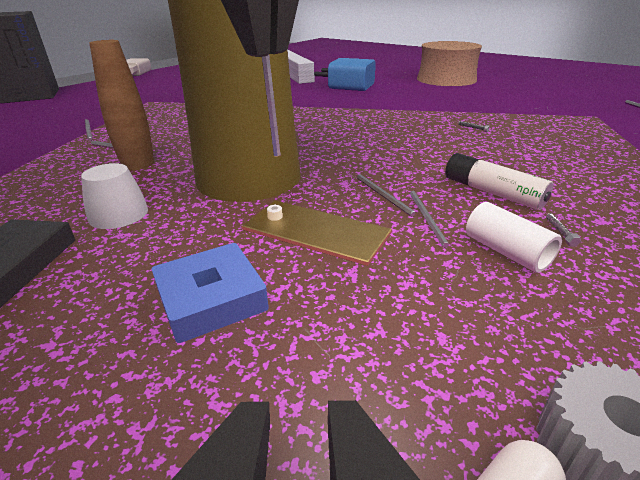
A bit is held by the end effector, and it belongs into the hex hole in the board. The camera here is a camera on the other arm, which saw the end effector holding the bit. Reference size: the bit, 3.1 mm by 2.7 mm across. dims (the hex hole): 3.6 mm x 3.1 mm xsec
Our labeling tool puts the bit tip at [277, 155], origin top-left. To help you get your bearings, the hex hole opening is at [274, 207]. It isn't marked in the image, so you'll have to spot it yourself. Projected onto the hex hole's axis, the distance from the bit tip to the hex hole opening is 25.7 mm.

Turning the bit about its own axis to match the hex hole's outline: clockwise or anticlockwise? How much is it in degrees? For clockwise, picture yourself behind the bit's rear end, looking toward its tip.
Unclear from this view: somewhere between 6° clockwise and 57° anticlockwise. A closer look or another angle would help.
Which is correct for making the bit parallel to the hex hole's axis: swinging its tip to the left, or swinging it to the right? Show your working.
Tip at [277, 155]
30 mm back along its center line: [268, 79]
If it were straight, that would be at [271, 79]
The difference has a component of 2.9 px to the left
At about 2.68 px/mm, that's 2.9 / 2.68 = 1.1 mm
Its rear end leans asin(1.1 / 30) = 2° that way, so its tip points to the right
Final answer: left
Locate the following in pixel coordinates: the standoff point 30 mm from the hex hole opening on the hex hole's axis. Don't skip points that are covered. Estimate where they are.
[268, 144]
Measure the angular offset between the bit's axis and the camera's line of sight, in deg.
70
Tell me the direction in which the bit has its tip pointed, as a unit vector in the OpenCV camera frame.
[0.06, 0.84, 0.53]
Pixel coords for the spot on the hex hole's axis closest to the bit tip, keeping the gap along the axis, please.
[269, 153]
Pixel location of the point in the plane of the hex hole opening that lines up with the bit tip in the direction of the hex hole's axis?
[281, 209]
